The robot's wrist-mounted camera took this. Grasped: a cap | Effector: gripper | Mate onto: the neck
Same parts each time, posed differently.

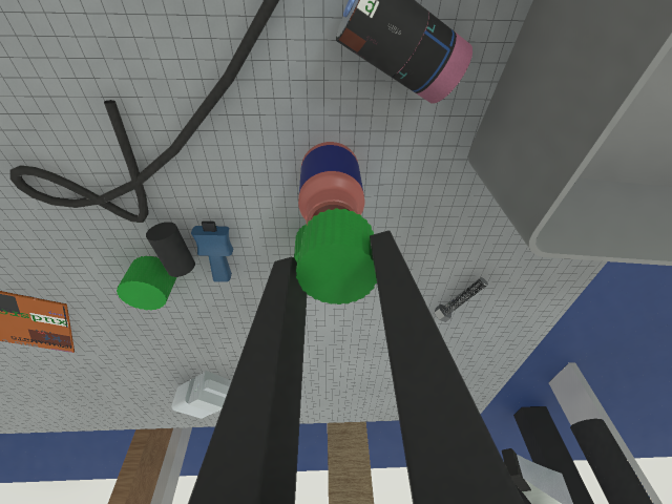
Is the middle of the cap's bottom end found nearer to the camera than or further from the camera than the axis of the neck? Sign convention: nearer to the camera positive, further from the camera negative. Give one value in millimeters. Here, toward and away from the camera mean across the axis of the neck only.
0
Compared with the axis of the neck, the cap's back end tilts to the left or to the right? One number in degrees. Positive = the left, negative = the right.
4
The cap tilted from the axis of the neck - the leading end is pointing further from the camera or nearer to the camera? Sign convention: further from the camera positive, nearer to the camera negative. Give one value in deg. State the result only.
5
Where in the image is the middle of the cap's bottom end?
(338, 239)
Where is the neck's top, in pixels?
(332, 222)
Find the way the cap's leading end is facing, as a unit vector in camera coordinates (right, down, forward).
[0.03, -0.62, 0.79]

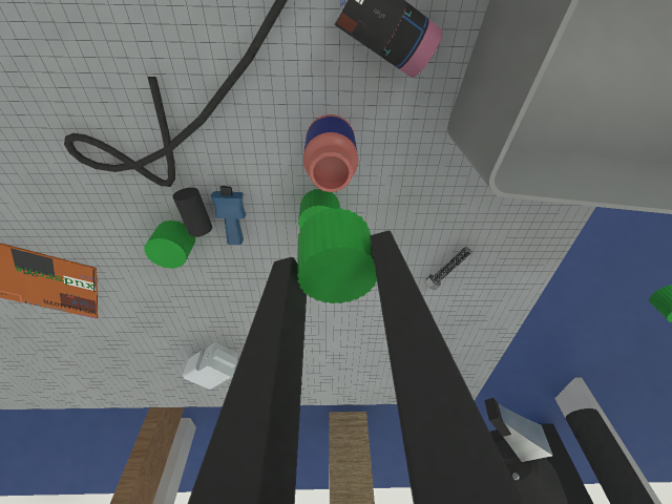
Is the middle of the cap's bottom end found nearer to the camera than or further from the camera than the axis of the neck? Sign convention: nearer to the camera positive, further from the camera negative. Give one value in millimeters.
-2
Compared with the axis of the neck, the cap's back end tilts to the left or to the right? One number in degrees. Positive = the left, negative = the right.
-3
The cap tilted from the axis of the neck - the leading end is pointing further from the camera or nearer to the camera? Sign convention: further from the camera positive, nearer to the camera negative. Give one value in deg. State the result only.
-2
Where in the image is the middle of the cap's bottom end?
(334, 237)
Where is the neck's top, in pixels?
(331, 173)
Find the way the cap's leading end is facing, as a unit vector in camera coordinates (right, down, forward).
[-0.08, -0.67, 0.74]

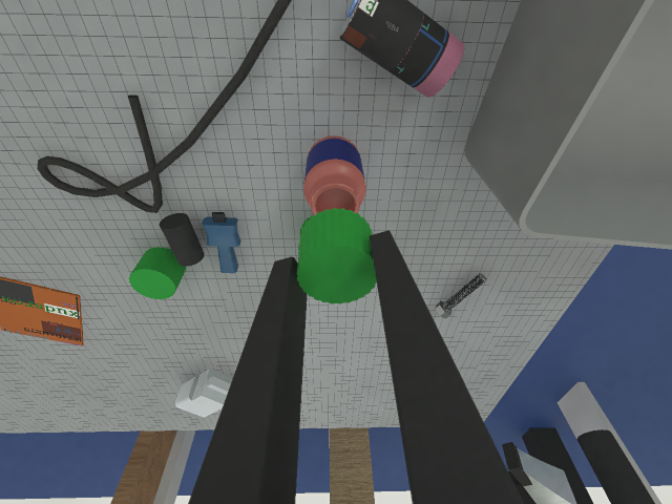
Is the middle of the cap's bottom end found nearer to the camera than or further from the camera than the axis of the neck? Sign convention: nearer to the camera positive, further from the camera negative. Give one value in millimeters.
0
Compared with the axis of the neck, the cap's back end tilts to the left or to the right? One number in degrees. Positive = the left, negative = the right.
0
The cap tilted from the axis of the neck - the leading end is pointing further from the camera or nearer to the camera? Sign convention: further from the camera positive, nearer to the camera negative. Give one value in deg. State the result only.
0
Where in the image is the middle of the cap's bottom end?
(336, 238)
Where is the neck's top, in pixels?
(335, 206)
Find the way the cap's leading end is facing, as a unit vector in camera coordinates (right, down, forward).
[-0.02, -0.65, 0.76]

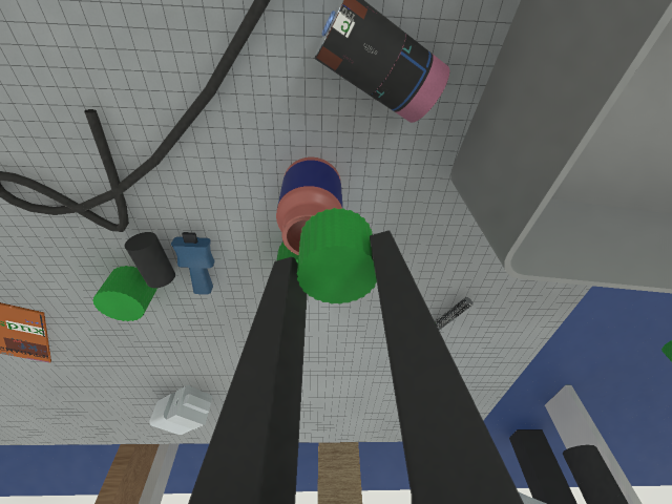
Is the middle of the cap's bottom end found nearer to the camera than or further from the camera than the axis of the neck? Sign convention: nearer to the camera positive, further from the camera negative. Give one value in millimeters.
5
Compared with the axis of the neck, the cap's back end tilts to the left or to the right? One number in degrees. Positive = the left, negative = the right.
0
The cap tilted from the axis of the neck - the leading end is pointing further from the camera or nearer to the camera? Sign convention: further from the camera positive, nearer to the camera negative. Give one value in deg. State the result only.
0
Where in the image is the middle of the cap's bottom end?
(336, 238)
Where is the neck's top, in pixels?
(308, 237)
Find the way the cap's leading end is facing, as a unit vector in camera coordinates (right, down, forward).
[-0.02, -0.65, 0.76]

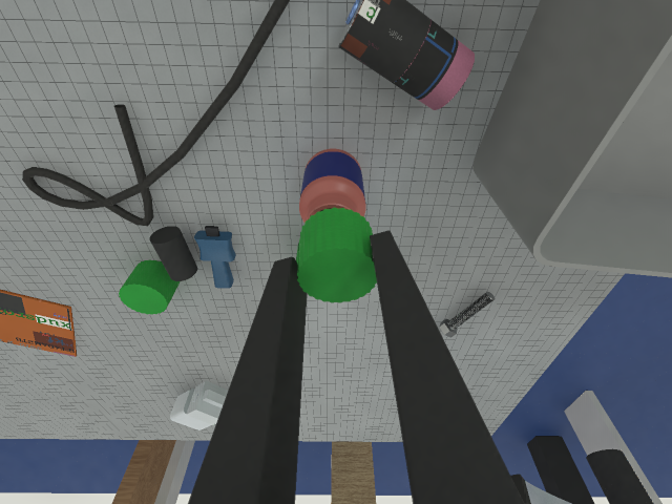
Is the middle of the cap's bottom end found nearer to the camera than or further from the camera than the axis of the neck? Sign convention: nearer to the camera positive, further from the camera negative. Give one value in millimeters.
2
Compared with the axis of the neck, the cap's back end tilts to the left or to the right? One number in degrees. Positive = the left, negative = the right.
-2
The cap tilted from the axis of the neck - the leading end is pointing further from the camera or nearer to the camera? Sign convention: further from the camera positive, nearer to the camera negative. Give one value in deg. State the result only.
-4
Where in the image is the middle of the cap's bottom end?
(336, 236)
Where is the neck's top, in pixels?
(332, 226)
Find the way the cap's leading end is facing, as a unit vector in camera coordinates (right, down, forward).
[-0.03, -0.69, 0.72]

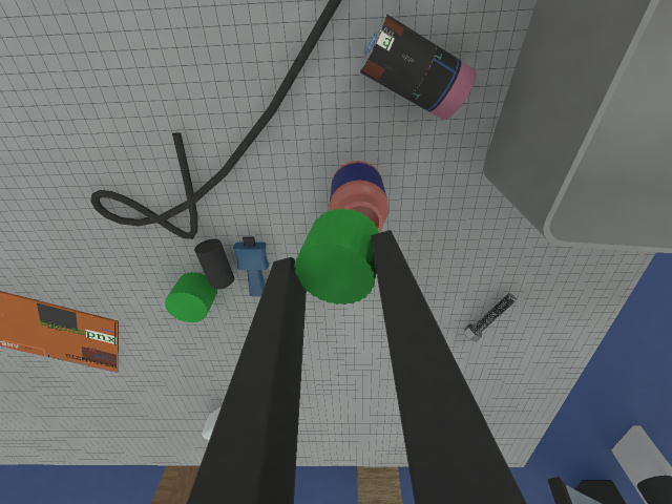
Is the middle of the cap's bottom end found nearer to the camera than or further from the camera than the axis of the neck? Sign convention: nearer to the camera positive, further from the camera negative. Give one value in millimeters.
8
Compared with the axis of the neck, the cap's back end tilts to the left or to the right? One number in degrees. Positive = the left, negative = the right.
12
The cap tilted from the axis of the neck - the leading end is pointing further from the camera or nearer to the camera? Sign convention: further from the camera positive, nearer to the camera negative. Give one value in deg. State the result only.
-4
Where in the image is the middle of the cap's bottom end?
(345, 239)
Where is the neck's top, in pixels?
(359, 223)
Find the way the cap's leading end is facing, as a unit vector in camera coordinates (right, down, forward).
[0.22, -0.62, 0.76]
